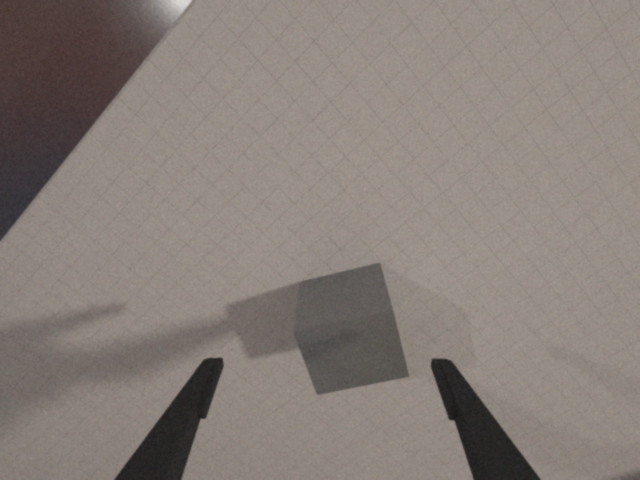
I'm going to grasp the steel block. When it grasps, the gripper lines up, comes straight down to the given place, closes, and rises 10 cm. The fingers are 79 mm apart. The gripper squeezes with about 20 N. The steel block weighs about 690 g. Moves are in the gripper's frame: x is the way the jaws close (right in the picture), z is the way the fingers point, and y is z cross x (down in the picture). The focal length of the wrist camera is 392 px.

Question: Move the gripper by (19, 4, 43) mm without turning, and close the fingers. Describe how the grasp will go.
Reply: It slips out as the fingers close.

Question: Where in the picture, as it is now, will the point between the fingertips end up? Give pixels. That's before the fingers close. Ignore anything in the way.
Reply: (366, 306)
